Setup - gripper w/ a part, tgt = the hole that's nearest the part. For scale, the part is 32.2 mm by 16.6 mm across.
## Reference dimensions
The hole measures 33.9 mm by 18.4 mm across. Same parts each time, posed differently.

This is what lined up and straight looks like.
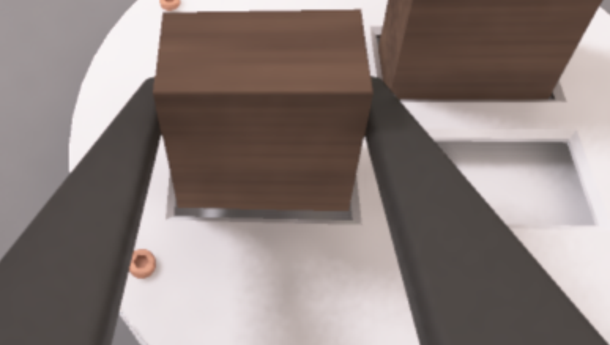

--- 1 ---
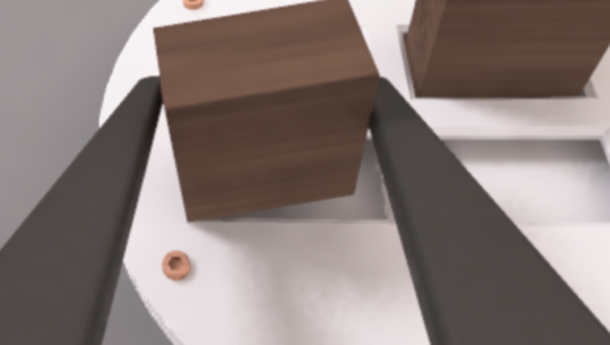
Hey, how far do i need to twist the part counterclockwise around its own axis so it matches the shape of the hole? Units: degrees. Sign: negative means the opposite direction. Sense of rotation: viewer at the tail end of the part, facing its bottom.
-11
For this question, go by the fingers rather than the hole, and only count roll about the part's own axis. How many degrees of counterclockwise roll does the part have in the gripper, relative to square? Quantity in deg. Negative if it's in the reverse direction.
12
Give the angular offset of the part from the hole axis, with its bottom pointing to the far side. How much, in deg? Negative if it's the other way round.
0
